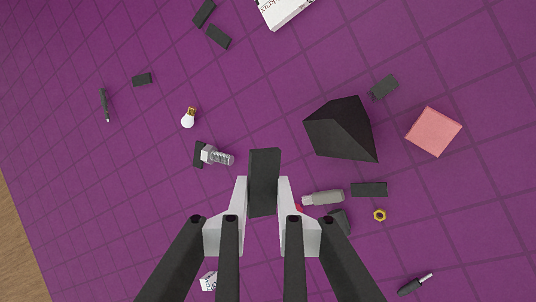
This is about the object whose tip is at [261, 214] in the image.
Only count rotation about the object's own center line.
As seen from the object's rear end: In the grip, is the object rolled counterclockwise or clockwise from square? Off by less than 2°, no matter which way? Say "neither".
counterclockwise

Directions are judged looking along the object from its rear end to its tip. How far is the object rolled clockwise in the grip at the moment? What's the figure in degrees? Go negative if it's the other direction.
-20

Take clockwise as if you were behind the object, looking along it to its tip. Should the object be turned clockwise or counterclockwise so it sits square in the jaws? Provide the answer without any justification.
clockwise

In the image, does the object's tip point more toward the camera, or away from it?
away

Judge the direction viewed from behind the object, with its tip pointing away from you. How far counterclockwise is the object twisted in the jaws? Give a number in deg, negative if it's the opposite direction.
20
